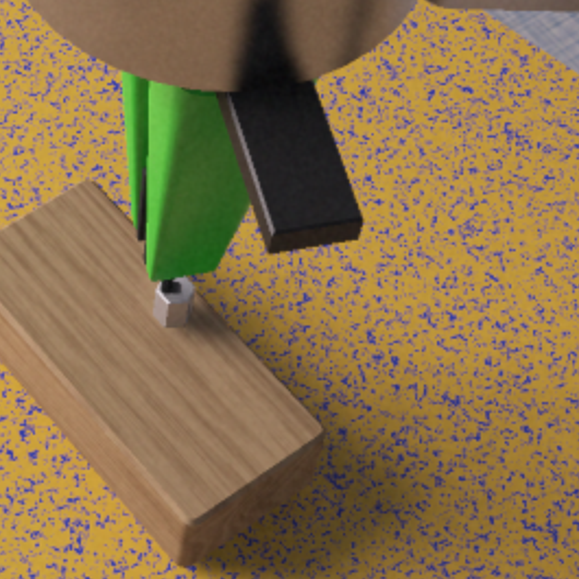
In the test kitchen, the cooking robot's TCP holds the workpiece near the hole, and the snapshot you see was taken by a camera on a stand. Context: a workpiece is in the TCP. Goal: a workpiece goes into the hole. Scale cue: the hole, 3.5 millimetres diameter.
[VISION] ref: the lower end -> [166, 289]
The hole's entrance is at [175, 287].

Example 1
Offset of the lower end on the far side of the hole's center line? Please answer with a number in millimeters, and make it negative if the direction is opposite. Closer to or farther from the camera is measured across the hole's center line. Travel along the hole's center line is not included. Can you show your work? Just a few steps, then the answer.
Lower end at [166, 289], hole at [175, 287]
Gap along the axis ≈ 0.1 mm
Pushed straight in, it lands at [166, 289]
Its miss has a component of 3.0 px toward the camera
Scale that way ≈ 3.64 px/mm
Offset = 3.0 / 3.64 = 0.8 mm
Answer: -0.8
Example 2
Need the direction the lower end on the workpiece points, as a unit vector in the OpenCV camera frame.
[-0.01, 0.46, 0.89]
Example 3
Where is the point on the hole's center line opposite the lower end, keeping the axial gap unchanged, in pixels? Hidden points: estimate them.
[175, 287]
